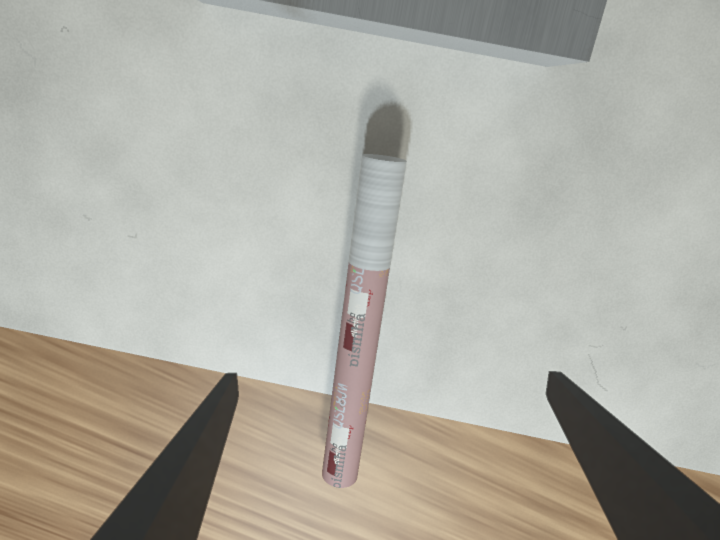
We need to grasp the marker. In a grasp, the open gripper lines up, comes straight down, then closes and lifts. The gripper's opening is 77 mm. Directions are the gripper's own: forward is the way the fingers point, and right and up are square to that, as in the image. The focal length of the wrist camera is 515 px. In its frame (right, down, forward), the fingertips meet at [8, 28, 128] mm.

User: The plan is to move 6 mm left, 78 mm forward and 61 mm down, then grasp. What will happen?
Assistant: It's held firmly, and lifts cleanly.

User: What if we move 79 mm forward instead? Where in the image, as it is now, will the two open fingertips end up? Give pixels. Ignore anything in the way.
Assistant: [280, 275] and [475, 275]

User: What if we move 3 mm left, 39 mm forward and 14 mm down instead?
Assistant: [256, 356] and [490, 356]
